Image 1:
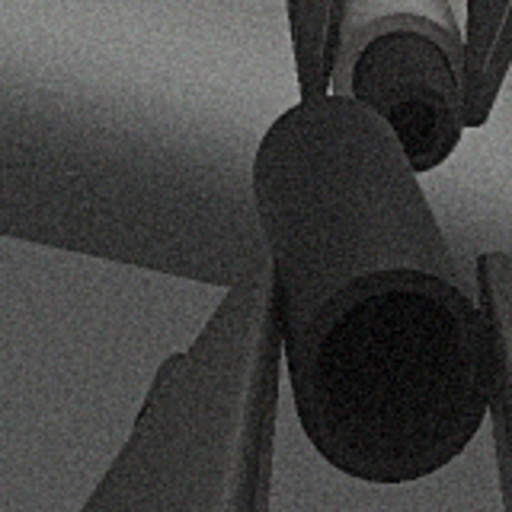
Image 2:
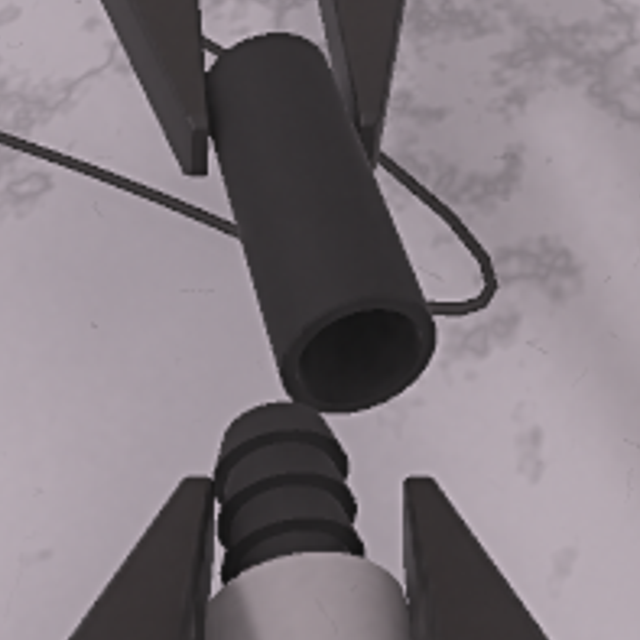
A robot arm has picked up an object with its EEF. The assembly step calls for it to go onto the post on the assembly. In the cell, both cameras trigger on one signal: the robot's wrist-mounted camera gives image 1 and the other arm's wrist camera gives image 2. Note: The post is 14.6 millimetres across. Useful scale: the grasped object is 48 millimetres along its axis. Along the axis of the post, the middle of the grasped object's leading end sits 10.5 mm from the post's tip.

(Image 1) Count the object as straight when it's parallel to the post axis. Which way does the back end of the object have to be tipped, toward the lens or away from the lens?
Toward the lens
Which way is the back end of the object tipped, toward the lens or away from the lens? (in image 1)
Away from the lens
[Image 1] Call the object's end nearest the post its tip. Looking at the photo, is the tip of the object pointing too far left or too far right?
It's pointing too far left.
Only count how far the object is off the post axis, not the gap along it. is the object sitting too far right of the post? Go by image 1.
no
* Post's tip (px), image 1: (412, 128)
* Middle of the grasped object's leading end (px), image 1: (328, 172)
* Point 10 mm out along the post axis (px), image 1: (418, 155)
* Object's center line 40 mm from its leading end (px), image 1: (381, 334)
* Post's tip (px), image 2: (275, 437)
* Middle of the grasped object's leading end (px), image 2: (360, 357)
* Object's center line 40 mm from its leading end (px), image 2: (278, 122)
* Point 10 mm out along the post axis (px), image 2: (264, 359)
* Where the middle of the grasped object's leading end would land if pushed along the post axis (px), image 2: (376, 438)
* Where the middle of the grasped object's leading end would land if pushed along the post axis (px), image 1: (327, 143)
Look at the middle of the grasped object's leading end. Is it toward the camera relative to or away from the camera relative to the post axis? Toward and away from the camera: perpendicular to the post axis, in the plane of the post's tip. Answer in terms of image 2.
Away
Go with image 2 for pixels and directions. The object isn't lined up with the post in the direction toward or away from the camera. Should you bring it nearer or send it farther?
Nearer
